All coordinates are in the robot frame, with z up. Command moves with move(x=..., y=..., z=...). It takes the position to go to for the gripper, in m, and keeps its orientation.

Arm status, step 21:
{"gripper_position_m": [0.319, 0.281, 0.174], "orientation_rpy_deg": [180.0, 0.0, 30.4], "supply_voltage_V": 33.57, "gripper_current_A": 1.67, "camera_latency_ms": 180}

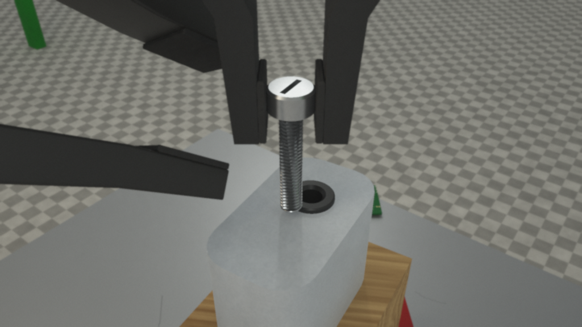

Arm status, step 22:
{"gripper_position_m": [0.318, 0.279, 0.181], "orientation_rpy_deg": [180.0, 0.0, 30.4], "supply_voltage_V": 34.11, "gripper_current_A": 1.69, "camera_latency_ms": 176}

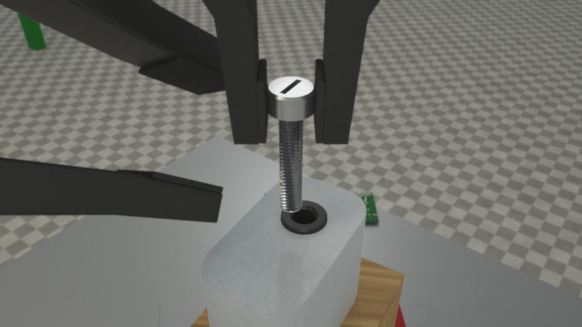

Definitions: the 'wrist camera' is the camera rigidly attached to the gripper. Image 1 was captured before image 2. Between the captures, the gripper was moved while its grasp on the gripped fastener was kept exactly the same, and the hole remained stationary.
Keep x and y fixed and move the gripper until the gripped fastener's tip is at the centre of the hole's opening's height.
move(x=0.318, y=0.279, z=0.174)

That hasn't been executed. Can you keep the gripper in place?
move(x=0.318, y=0.279, z=0.181)

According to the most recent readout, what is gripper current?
1.69 A
